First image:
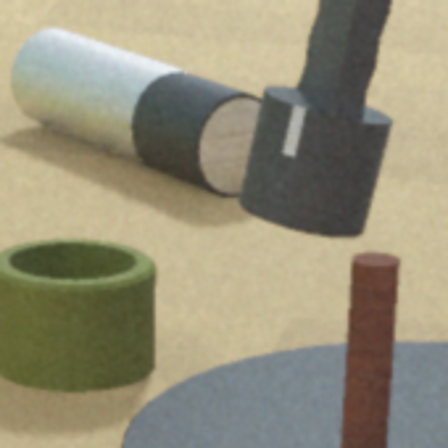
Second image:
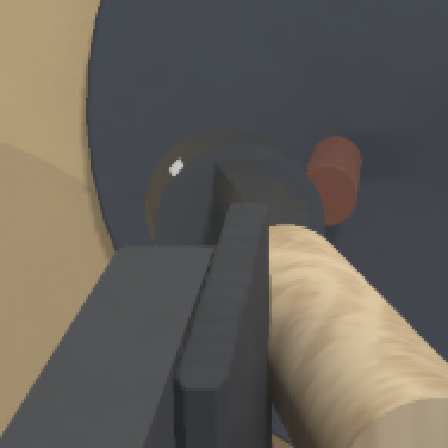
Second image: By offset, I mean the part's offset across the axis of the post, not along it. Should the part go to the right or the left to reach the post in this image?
The right
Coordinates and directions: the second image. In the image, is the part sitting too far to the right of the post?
No
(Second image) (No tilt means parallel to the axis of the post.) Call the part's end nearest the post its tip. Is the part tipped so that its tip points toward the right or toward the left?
Its tip points toward the left.
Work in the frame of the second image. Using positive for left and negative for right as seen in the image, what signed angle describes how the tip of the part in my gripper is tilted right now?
12°
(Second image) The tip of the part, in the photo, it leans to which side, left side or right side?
left
